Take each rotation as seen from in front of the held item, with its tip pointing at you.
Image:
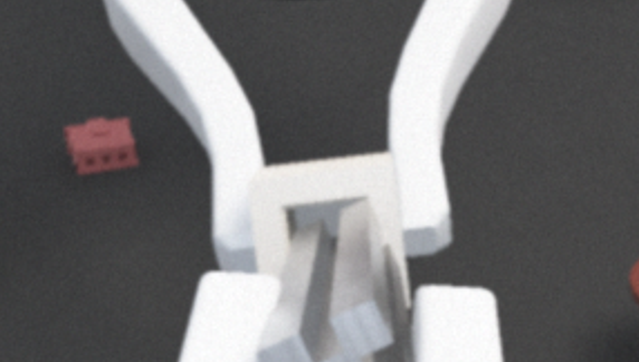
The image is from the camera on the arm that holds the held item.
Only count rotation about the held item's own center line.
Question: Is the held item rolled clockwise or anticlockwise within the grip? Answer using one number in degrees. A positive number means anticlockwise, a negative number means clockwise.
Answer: -28
